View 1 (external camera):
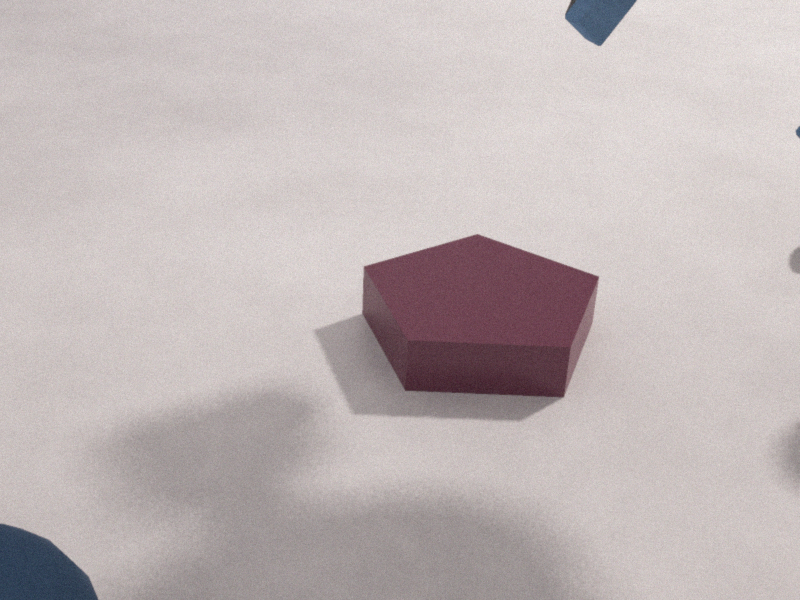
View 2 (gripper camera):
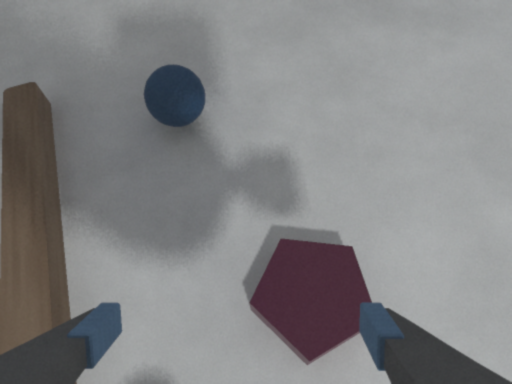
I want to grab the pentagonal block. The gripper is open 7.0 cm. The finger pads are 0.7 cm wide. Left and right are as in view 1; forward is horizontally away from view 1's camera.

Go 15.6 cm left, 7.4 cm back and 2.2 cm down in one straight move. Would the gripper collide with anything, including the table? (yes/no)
no
